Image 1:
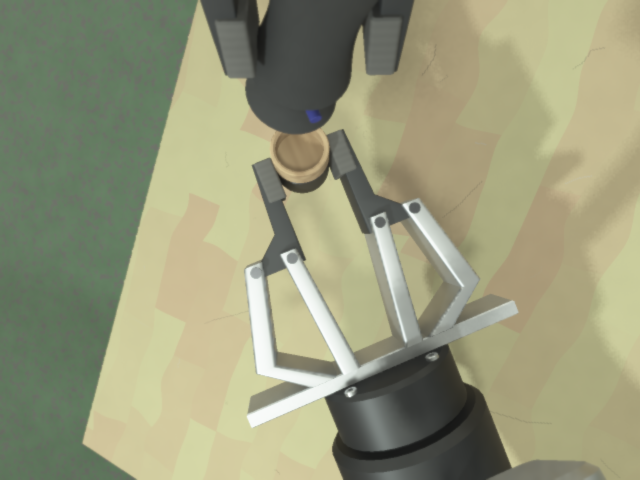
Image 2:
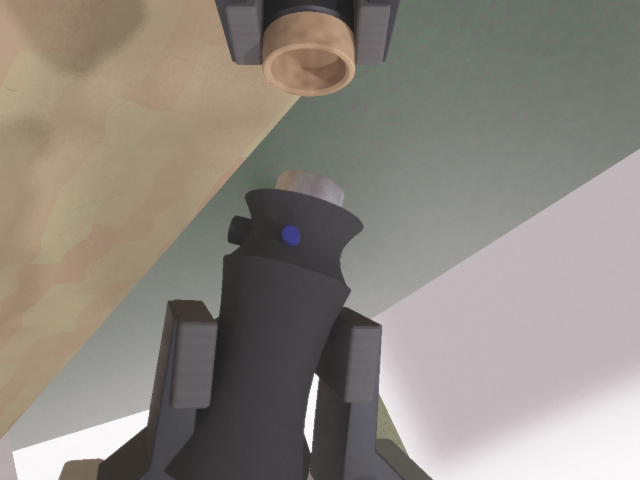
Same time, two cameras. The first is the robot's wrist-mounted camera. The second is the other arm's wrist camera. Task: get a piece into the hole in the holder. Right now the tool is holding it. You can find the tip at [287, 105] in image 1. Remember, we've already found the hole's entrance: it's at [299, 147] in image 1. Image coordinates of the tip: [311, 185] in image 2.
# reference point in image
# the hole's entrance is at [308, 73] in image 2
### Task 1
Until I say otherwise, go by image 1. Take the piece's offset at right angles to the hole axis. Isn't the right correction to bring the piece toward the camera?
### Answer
Yes

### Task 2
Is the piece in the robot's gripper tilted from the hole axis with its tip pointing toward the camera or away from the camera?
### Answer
Toward

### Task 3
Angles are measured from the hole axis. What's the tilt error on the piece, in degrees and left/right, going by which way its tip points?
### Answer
14° left

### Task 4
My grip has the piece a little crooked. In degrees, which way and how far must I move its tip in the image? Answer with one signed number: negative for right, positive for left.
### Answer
-14°

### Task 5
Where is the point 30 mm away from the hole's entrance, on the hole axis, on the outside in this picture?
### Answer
[294, 111]

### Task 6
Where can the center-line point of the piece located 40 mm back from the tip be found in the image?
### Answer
[313, 21]

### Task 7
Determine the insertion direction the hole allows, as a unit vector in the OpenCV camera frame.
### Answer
[0.01, 0.20, 0.98]

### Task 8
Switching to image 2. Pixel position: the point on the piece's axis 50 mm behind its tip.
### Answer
[254, 396]

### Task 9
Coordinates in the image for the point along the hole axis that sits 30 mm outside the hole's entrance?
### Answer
[307, 189]

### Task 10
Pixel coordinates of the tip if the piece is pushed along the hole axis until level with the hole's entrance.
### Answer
[312, 81]

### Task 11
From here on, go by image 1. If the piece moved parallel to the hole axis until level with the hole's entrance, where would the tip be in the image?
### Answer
[293, 139]

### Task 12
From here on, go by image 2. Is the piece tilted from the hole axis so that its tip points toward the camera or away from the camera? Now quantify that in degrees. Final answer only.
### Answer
Away, 1 deg

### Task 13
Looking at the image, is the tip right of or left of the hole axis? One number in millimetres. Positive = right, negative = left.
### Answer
1

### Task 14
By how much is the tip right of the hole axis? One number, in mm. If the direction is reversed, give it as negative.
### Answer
1
